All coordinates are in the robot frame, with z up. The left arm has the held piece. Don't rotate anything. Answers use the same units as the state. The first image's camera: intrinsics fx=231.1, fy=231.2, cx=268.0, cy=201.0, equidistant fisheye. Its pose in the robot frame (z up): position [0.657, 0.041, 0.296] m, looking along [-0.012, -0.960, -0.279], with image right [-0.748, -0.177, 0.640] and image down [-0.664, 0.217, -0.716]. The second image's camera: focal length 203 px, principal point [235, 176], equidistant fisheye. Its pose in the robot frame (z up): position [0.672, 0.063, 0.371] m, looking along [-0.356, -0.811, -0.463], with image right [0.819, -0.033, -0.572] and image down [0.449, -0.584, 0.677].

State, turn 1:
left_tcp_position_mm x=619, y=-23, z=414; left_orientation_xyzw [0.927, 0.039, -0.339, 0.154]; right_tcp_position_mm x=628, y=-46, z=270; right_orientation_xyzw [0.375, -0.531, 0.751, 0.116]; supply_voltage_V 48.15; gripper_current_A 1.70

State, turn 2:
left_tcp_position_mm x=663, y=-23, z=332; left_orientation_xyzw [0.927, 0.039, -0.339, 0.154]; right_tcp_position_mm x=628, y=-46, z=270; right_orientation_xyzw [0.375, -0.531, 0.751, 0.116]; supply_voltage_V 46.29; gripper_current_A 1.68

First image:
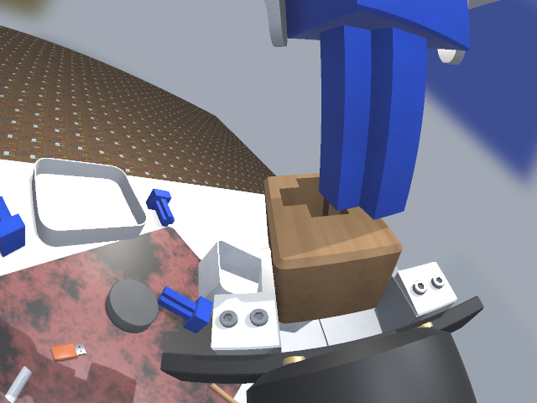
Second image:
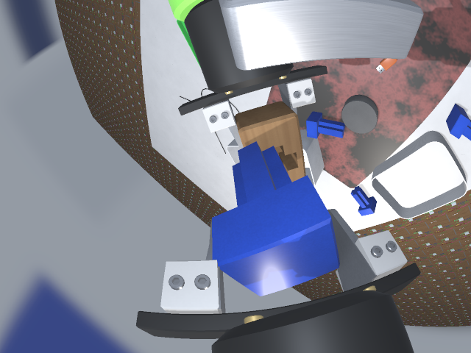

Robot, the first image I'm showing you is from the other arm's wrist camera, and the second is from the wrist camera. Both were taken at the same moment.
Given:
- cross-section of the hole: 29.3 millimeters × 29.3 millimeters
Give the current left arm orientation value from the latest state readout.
[0.927, 0.039, -0.339, 0.154]
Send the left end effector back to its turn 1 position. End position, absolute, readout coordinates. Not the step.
x=619, y=-23, z=414
